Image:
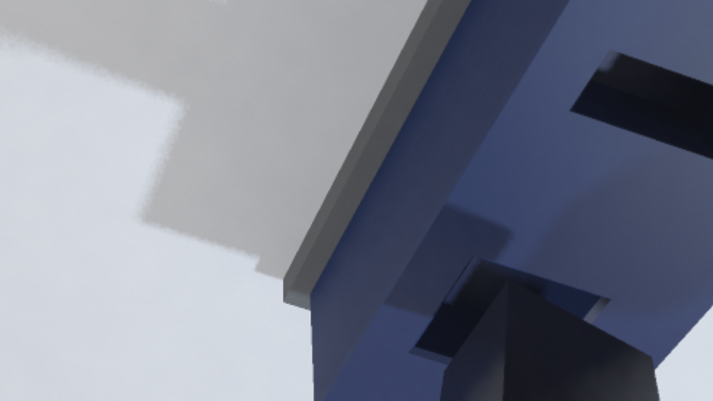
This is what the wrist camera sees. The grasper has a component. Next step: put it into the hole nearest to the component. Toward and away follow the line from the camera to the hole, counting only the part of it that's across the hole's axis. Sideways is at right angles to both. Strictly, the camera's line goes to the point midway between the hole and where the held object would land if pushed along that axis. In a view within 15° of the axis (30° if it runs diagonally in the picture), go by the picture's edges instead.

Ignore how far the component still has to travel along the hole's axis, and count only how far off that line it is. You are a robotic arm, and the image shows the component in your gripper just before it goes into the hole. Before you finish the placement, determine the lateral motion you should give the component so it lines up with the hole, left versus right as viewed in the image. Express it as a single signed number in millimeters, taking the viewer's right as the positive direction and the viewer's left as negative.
-3.9 mm

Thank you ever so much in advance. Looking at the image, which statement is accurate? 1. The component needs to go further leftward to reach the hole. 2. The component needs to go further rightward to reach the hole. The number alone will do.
1

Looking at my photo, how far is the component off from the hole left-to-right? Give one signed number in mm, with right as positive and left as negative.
+3.9 mm

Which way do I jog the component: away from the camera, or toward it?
away

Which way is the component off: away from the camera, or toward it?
toward

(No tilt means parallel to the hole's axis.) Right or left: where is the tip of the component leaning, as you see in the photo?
right

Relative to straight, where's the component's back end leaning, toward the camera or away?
It's leaning toward the camera.
